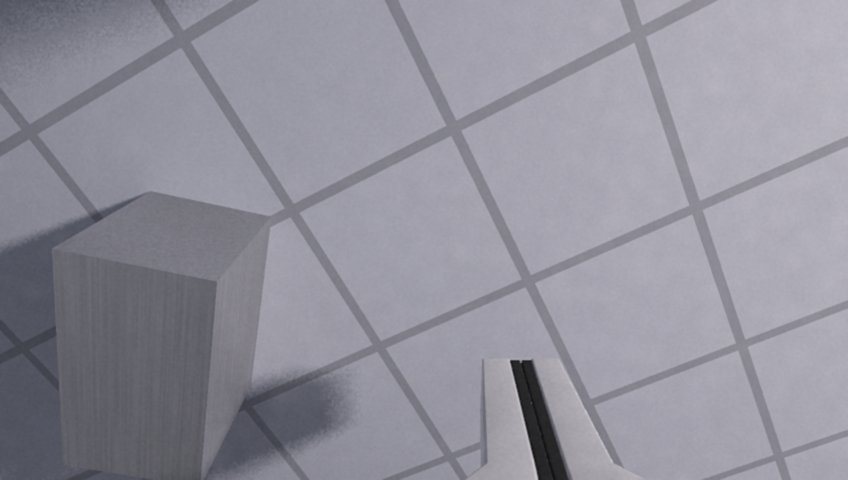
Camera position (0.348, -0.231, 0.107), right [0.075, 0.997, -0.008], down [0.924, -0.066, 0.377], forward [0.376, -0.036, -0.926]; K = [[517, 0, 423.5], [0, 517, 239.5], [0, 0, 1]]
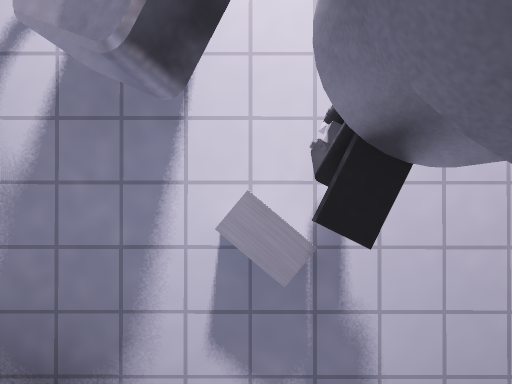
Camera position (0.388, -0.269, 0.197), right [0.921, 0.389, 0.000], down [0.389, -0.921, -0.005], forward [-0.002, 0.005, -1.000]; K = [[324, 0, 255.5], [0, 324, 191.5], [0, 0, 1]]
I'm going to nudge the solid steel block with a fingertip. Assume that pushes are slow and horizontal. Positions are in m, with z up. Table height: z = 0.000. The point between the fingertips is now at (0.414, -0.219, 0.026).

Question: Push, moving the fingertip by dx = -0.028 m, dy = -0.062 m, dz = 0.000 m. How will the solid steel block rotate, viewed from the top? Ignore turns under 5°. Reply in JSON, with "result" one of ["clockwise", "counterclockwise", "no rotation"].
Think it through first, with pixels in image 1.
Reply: The push goes from (518, 391) to (166, 283).
In image 1, it goes mostly left.
The center of mass is at (174, 332). Projected to the push's height, it's at (150, 360).
The push's line passes above the center of mass.
Pushing left, above the center of mass, turns it counterclockwise.
Answer: {"result": "counterclockwise"}

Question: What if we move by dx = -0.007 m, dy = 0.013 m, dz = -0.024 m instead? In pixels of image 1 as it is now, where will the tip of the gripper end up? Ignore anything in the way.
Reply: (558, 298)

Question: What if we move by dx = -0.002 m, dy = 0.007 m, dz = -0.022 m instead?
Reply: (535, 319)

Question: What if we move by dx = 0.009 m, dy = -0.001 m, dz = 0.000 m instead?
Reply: (514, 428)
